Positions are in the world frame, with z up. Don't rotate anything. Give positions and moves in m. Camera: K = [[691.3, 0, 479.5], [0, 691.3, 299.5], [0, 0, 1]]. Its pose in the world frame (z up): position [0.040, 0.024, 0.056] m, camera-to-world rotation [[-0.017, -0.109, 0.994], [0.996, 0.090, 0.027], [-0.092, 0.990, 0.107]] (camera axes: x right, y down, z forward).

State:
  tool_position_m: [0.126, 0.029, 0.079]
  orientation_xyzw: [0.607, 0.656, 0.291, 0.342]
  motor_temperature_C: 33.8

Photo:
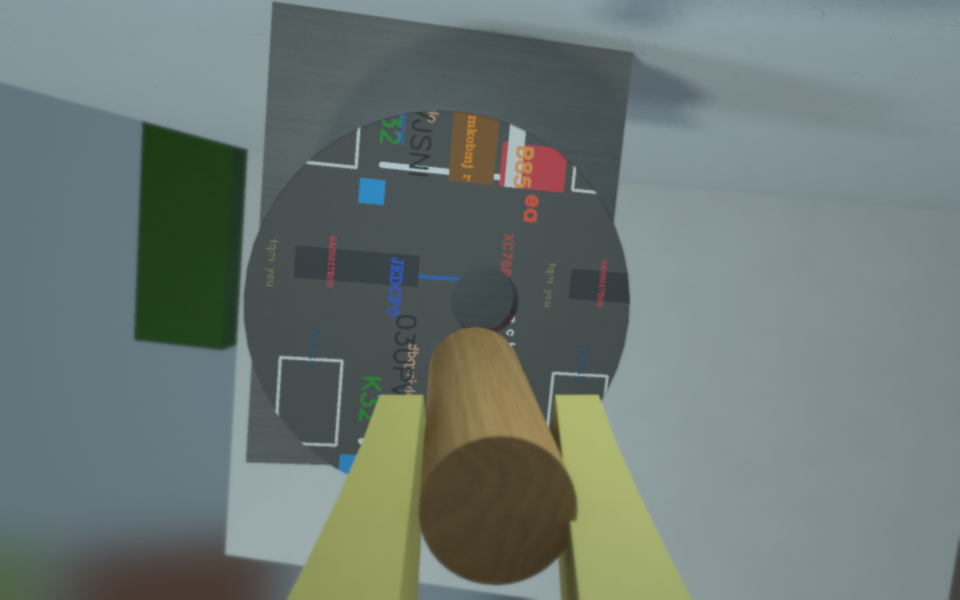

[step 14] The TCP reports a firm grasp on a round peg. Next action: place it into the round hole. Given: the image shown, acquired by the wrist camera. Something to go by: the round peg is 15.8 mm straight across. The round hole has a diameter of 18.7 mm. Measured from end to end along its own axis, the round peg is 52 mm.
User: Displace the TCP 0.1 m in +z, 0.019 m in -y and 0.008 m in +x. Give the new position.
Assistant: [0.134, 0.010, 0.179]

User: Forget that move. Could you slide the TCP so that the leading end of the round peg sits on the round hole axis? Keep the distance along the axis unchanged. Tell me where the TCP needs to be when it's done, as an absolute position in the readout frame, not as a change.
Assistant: [0.128, 0.042, 0.074]
